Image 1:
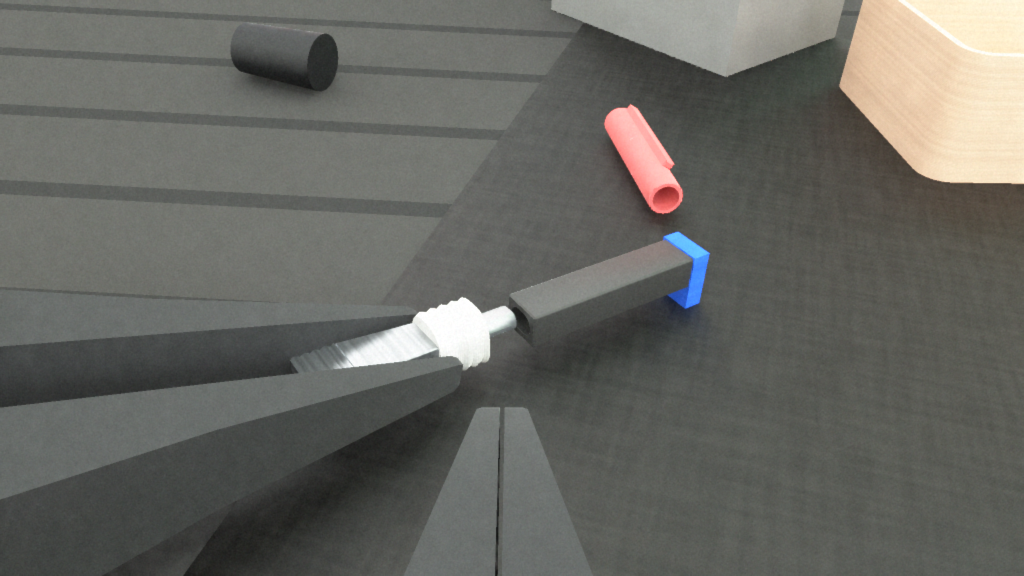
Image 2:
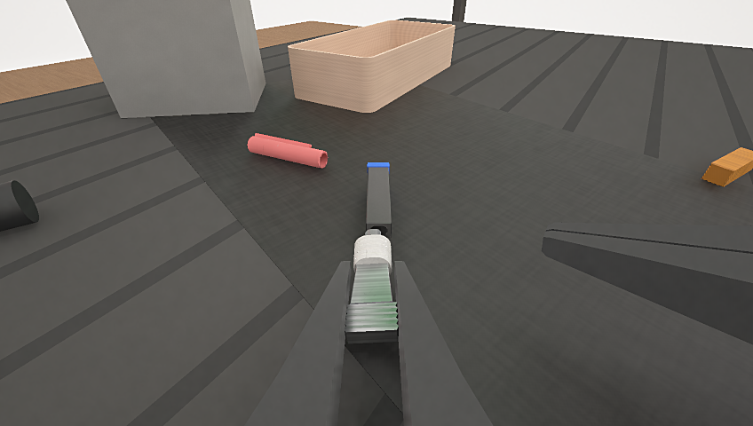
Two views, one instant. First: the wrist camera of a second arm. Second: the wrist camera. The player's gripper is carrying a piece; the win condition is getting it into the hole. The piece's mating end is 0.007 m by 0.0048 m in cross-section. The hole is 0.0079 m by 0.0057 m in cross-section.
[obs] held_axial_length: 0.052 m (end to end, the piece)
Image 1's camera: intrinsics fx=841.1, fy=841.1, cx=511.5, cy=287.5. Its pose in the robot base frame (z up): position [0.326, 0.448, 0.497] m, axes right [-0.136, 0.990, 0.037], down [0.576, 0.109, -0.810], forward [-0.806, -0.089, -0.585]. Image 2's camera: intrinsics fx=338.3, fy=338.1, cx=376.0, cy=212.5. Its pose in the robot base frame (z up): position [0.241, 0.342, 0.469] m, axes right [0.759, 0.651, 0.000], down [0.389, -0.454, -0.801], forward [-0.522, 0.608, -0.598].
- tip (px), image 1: (509, 316)
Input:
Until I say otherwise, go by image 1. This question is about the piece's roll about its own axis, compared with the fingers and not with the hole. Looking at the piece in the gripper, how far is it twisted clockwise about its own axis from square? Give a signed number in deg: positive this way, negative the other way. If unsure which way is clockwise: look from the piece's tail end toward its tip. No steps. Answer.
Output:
-5
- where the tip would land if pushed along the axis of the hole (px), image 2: (373, 230)
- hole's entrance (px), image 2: (378, 230)
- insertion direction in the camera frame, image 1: [0.84, -0.29, 0.46]
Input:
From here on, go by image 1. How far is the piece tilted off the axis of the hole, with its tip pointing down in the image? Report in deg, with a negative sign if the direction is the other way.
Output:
0
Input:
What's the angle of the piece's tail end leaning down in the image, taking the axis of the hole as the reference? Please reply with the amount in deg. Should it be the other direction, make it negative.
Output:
0
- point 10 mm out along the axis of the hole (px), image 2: (378, 245)
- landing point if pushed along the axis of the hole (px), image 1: (514, 314)
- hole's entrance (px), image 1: (520, 321)
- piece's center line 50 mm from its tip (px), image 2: (372, 330)
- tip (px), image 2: (373, 232)
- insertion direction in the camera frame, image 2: [0.00, -0.60, 0.80]
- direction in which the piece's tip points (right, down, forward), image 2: [0.00, -0.60, 0.80]
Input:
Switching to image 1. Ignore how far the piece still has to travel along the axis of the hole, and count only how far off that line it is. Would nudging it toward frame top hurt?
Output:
Yes
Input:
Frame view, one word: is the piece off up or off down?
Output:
up
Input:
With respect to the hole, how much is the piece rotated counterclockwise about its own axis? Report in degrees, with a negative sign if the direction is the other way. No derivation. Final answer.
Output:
5
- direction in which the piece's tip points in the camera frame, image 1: [0.84, -0.29, 0.46]
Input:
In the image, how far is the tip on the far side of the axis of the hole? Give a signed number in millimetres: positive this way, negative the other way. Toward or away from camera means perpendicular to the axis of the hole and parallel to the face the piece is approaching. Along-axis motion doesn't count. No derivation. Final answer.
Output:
2
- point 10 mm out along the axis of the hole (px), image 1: (485, 334)
